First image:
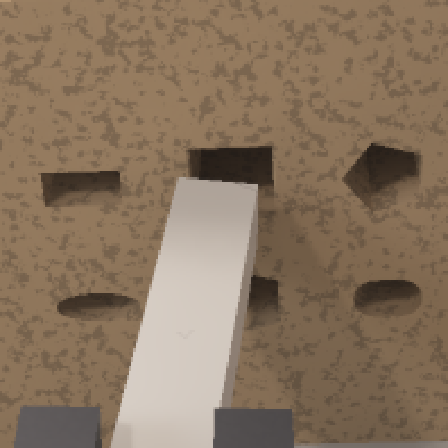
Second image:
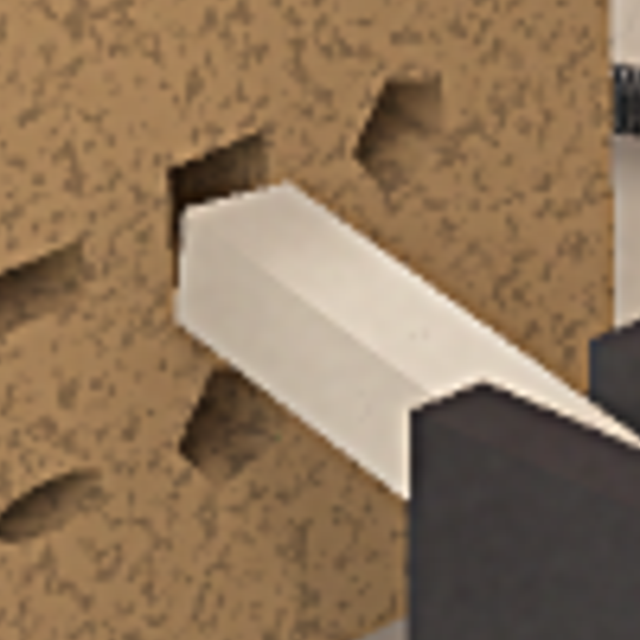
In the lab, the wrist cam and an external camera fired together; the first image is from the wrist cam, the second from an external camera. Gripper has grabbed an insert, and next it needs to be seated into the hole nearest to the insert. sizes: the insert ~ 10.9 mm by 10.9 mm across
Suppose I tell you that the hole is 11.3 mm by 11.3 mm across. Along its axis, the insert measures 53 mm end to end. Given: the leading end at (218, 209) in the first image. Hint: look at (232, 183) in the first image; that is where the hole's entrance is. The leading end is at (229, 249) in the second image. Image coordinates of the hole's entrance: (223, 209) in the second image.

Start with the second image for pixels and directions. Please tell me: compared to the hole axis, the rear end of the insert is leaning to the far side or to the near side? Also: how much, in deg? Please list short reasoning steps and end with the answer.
If it were straight, the insert would be seen about 47° from end-on
It's seen about 45° from end-on
Its rear end leans 47 - 45 = 2° to the near side, so its leading end points to the far side
Answer: Near side, 2 degrees

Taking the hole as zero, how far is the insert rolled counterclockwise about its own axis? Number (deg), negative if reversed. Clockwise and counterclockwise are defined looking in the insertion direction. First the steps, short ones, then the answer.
Across its leading end, its midline runs from (224, 304) to (234, 193)
Matched to the hole, that would run from (229, 303) to (230, 195)
So it's rolled about 5° clockwise
Answer: -5

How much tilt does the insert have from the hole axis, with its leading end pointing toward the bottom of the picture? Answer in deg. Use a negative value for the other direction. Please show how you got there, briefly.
Leading end at (229, 249)
20 mm back along its center line: (365, 351)
If it were straight, that would be at (385, 325)
The difference has a component of 32.5 px toward the bottom of the picture
At about 11.9 px/mm, that's 32.5 / 11.9 = 2.7 mm
Its rear end leans asin(2.7 / 20) = 8° that way, so its leading end points toward the top of the picture
Answer: -8

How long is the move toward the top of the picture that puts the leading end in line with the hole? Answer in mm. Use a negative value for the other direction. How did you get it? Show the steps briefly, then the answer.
Leading end at (229, 249), hole at (223, 209)
Gap along the axis ≈ 3.1 mm
Pushed straight in, it lands at (206, 238)
Its miss has a component of 33.3 px toward the bottom of the picture
Scale that way ≈ 11.52 px/mm
Offset = 33.3 / 11.52 = 2.9 mm
Answer: 2.9
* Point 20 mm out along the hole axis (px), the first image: (228, 278)
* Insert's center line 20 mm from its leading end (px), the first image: (195, 319)
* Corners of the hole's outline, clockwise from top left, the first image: (189, 151), (271, 148), (275, 215), (195, 217)
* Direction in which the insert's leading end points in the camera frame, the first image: [0.14, -0.53, 0.84]
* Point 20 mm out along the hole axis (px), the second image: (377, 283)
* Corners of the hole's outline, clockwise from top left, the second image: (170, 171), (269, 130), (274, 245), (176, 288)
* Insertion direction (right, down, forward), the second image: [-0.64, -0.36, 0.68]
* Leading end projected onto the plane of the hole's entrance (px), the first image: (219, 196)
